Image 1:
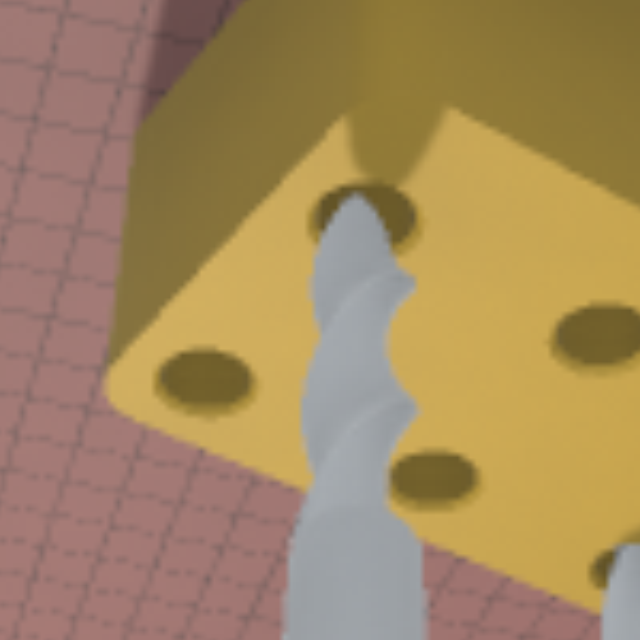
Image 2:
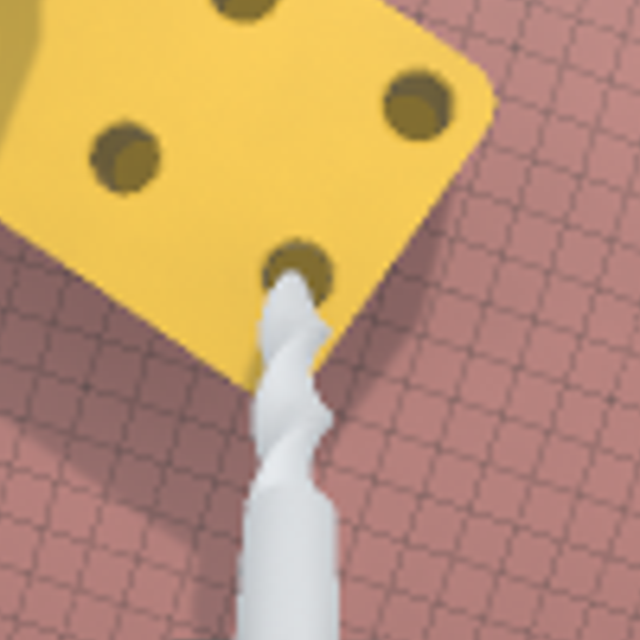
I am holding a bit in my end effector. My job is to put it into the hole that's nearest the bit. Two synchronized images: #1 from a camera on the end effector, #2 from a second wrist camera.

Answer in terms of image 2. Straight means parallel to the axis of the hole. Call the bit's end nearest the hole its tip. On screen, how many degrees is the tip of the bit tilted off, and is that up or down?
23°, up

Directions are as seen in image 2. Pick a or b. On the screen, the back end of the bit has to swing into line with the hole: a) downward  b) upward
b

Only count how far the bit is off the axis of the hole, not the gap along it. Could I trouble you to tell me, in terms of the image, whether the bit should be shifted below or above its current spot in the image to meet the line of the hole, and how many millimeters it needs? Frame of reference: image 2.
Above, 4 mm
